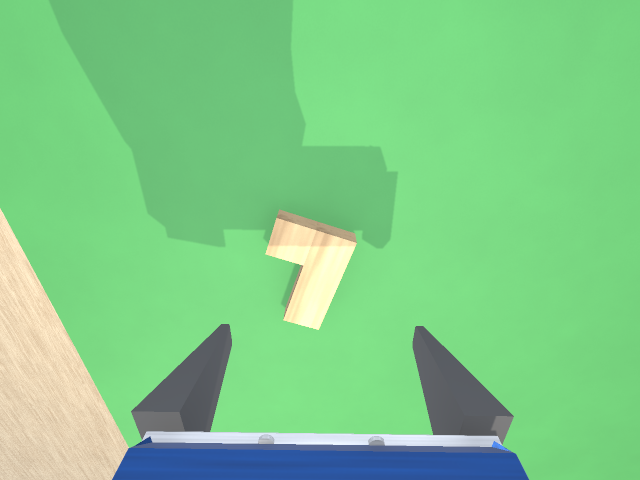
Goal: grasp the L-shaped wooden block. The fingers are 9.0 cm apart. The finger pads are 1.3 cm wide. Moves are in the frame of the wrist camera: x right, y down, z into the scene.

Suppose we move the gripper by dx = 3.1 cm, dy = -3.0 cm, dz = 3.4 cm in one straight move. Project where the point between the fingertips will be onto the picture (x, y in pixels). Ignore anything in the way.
(373, 267)

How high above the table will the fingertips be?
2.0 cm

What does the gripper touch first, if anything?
Nothing
